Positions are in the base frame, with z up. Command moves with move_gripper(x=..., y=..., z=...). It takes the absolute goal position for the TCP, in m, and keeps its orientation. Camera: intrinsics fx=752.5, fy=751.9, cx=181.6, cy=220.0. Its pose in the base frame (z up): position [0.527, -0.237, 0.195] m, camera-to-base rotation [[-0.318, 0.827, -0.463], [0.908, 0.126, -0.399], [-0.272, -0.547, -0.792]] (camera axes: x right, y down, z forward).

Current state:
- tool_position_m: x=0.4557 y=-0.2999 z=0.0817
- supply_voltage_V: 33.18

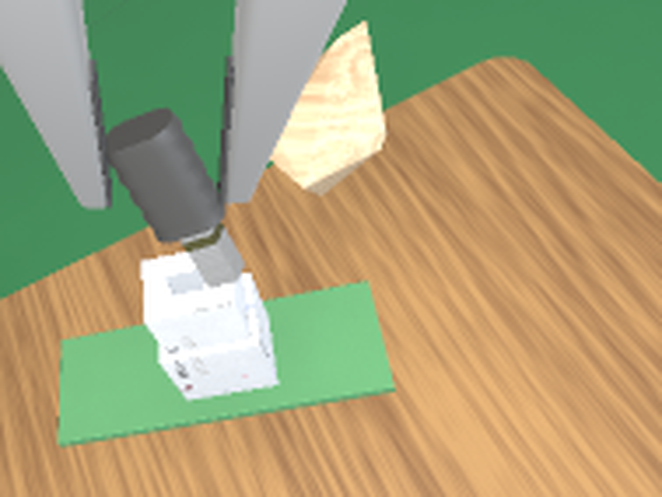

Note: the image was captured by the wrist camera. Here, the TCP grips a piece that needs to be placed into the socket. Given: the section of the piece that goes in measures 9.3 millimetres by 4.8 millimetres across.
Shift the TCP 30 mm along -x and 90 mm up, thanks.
move_gripper(x=0.4257, y=-0.2999, z=0.1717)
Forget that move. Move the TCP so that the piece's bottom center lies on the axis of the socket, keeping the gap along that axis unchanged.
move_gripper(x=0.4528, y=-0.3132, z=0.0817)
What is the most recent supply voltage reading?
33.18 V
